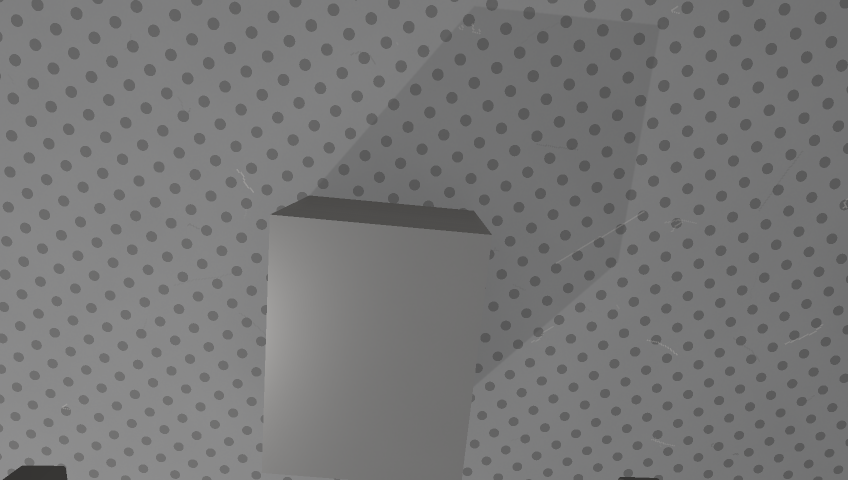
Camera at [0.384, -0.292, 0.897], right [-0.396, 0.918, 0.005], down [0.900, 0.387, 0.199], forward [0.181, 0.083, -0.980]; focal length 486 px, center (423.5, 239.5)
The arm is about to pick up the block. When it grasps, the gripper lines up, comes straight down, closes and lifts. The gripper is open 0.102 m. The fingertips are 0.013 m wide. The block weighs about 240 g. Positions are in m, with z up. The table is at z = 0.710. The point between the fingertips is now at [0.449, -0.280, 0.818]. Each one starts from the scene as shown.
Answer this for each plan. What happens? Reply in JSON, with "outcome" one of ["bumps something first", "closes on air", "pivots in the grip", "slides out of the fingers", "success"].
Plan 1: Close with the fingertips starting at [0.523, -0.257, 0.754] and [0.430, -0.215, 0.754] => {"outcome": "slides out of the fingers"}
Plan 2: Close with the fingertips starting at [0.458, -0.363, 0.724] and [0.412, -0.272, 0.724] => {"outcome": "bumps something first"}
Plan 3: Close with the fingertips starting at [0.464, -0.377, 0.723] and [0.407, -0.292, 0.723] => {"outcome": "bumps something first"}
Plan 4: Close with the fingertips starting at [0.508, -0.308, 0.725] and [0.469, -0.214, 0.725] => {"outcome": "success"}
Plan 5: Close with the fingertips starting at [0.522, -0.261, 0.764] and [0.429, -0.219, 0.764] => {"outcome": "closes on air"}
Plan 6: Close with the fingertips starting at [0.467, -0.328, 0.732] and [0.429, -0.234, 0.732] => {"outcome": "success"}
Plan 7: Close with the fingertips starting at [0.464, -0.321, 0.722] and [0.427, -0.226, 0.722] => {"outcome": "success"}
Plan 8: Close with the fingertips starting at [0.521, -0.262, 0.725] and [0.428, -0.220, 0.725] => {"outcome": "slides out of the fingers"}
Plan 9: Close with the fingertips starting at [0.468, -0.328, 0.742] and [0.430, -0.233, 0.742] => {"outcome": "success"}
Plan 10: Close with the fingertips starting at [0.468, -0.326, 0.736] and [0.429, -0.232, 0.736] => {"outcome": "success"}
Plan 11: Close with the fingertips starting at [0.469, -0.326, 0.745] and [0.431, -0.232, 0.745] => {"outcome": "success"}
